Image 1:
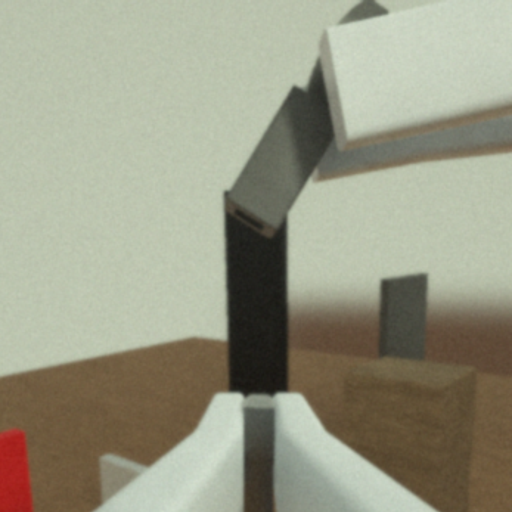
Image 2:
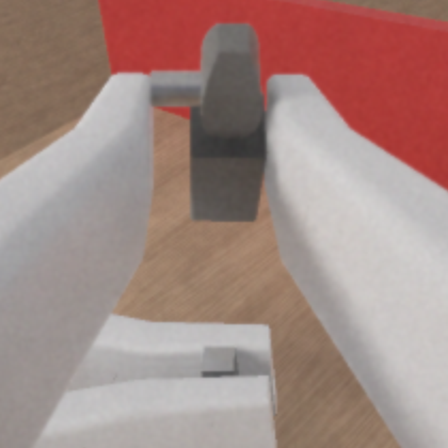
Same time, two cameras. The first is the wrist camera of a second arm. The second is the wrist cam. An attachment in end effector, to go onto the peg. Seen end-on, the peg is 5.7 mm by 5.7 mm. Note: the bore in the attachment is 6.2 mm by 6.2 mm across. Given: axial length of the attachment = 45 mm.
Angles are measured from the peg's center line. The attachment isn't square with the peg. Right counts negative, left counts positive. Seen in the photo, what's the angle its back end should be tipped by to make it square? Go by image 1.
31°
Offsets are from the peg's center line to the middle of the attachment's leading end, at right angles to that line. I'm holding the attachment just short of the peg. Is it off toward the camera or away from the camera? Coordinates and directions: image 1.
It's off away from the camera.
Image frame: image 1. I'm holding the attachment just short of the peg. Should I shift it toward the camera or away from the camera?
I should shift it toward the camera.
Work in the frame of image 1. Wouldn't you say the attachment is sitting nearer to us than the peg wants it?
No
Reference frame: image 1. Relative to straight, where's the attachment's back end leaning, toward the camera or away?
It's leaning away from the camera.
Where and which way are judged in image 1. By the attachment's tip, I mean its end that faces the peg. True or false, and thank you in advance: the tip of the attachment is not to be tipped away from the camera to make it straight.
False
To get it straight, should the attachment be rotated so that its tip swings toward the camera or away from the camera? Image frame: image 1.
Away from the camera
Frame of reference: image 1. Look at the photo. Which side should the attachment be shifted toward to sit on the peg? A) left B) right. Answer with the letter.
B
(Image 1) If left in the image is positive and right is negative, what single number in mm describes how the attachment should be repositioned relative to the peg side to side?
-2.1 mm
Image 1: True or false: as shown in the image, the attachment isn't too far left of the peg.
False
